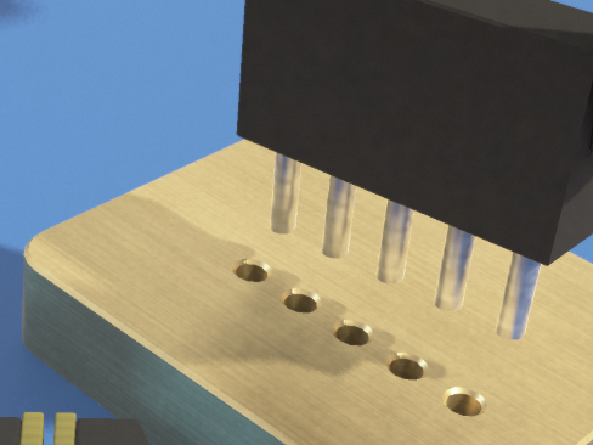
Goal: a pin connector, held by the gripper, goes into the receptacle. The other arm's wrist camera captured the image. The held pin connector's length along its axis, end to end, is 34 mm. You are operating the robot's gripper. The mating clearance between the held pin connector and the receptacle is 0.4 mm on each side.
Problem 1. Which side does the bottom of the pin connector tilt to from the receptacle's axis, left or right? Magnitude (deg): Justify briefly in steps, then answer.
Bottom at (389, 276)
30 mm back along its center line: (428, 24)
If it were straight, that would be at (451, 32)
The difference has a component of 24.1 px left
At about 10.01 px/mm, that's 24.1 / 10.01 = 2.4 mm
Its upper end leans asin(2.4 / 30) = 5° that way, so its bottom points right
Answer: 5 degrees right

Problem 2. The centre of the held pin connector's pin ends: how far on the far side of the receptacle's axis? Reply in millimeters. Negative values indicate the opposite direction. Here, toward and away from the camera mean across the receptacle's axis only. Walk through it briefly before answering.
Bottom at (389, 276), receptacle at (353, 332)
Gap along the axis ≈ 6.3 mm
Pushed straight in, it lands at (378, 320)
Its miss has a component of 17.6 px away from the camera
Scale that way ≈ 4.97 px/mm
Offset = 17.6 / 4.97 = 3.5 mm
Answer: 3.5

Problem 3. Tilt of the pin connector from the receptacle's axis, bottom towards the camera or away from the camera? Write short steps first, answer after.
Bottom at (389, 276)
30 mm back along its center line: (428, 24)
If it were straight, that would be at (451, 32)
The difference has a component of 4.8 px away from the camera
At about 4.14 px/mm, that's 4.8 / 4.14 = 1.2 mm
Its upper end leans asin(1.2 / 30) = 2° that way, so its bottom points towards the camera
Answer: Towards

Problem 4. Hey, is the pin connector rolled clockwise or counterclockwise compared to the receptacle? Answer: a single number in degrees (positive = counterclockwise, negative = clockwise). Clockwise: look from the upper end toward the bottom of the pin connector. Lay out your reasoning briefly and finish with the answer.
Across its bottom, its midline runs from (273, 223) to (521, 337)
Matched to the receptacle, that would run from (275, 222) to (519, 339)
So it's rolled about 1° counterclockwise
Answer: 1
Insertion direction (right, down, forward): [-0.08, 0.74, 0.67]
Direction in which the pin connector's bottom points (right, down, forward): [-0.01, 0.78, 0.63]
